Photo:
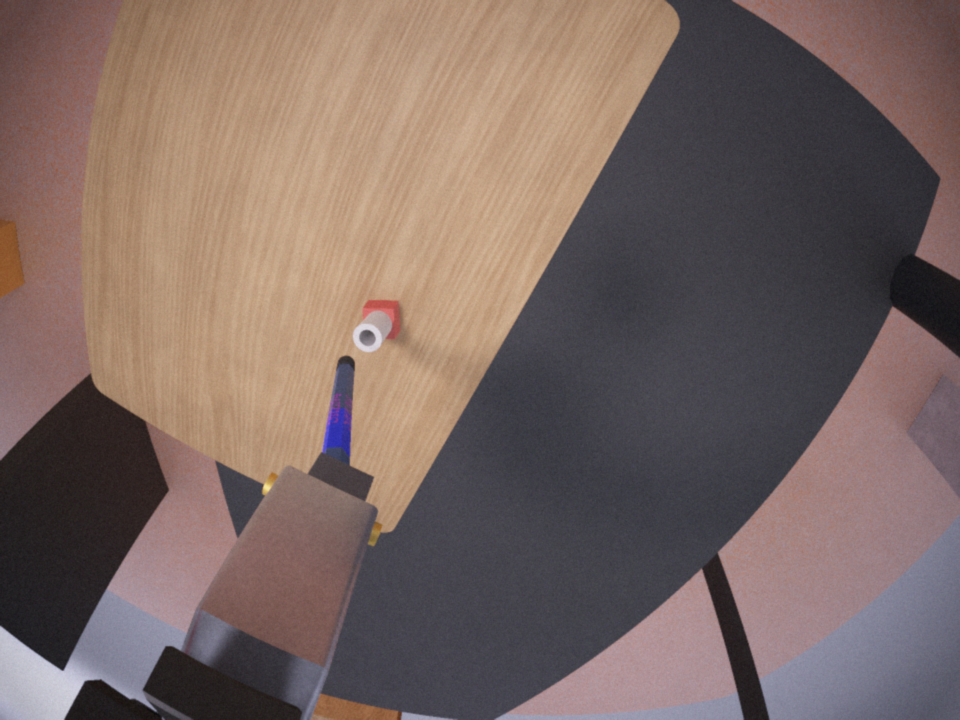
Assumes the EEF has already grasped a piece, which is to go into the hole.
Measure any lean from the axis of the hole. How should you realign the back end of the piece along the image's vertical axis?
Tilt it down
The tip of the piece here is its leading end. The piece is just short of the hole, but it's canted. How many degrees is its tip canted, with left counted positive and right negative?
+17°
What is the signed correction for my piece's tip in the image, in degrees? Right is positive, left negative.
17°
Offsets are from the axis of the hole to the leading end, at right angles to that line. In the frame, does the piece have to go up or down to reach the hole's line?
It has to go down in the frame.
